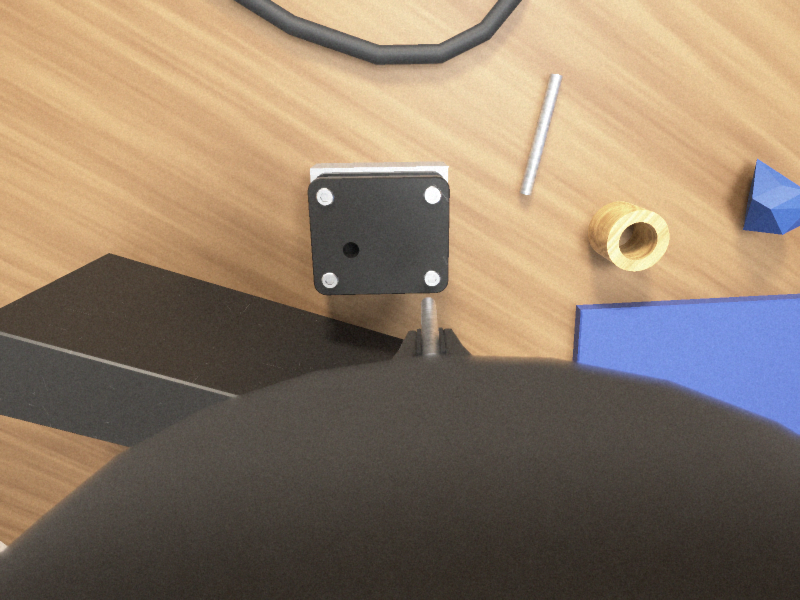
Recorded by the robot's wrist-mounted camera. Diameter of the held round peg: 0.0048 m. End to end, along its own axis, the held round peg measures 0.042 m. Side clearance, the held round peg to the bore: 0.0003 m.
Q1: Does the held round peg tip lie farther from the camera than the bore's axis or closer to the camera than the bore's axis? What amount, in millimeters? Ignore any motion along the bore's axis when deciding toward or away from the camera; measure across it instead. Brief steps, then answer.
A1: Leading end at (428, 304), bore at (351, 250)
Gap along the axis ≈ 6.7 mm
Pushed straight in, it lands at (426, 297)
Its miss has a component of 48.5 px farther from the camera
Scale that way ≈ 2.94 px/mm
Offset = 48.5 / 2.94 = 16.5 mm
So: Farther, 16.5 mm
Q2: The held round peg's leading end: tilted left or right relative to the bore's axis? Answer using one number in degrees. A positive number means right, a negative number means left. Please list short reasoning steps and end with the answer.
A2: Leading end at (428, 304)
30 mm back along its center line: (430, 342)
If it were straight, that would be at (436, 342)
The difference has a component of 5.7 px left
At about 3.73 px/mm, that's 5.7 / 3.73 = 1.5 mm
Its tail end leans asin(1.5 / 30) = 3° that way, so its leading end points right
So: 3
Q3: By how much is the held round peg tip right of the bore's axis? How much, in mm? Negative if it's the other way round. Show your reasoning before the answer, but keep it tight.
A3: Leading end at (428, 304), bore at (351, 250)
Gap along the axis ≈ 6.7 mm
Pushed straight in, it lands at (426, 297)
Its miss has a component of 74.8 px right
Scale that way ≈ 3.07 px/mm
Offset = 74.8 / 3.07 = 24.4 mm
So: 24.4
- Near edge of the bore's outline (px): (350, 242)
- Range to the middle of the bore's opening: 17.5 cm
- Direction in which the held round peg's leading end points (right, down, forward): [0.03, -0.33, 0.94]
